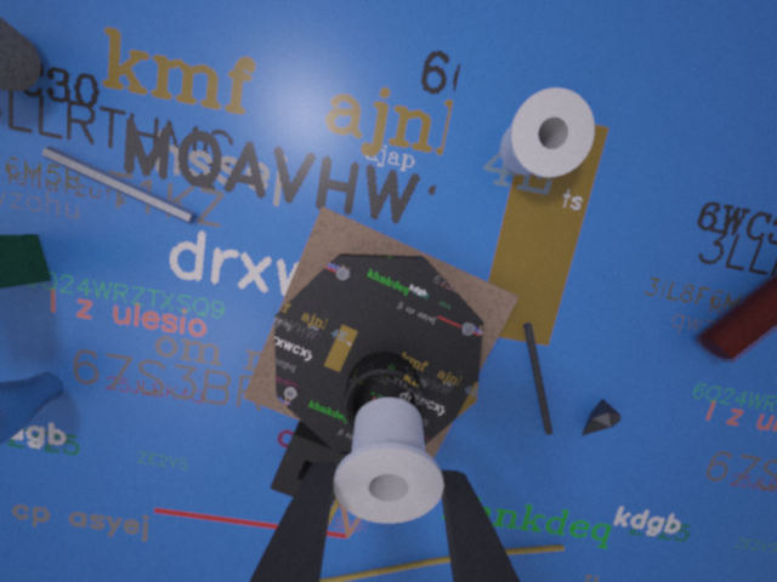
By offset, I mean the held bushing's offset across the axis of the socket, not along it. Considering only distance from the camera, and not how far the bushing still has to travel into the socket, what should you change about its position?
Move it closer to the camera

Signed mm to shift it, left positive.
1.5 mm

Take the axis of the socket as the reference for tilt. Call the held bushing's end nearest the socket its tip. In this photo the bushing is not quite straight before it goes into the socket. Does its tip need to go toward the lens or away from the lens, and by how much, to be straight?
Away from the lens, 13.7°

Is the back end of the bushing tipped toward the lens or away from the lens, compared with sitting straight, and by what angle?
Away from the lens, 13.7°

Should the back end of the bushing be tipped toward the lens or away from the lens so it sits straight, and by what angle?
Toward the lens, 13.7°

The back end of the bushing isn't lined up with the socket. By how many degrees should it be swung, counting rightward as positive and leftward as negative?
+2.0°

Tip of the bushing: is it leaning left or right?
Right.
